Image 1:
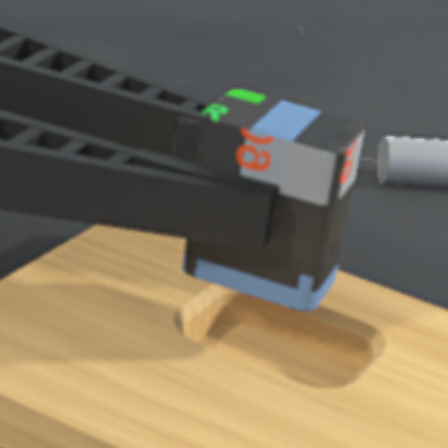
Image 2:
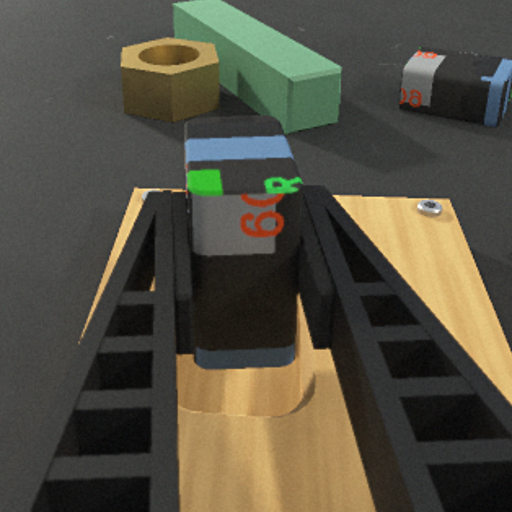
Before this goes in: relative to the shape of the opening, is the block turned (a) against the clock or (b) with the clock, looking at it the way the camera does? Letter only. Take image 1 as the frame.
a
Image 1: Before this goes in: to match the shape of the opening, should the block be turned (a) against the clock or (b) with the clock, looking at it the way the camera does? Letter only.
b
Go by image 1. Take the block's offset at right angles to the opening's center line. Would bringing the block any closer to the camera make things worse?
No
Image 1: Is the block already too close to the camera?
No
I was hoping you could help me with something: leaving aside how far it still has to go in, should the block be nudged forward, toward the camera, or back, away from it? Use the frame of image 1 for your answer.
forward
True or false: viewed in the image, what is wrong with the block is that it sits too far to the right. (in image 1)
False
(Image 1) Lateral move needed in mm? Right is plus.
5.4 mm
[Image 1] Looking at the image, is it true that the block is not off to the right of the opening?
Yes
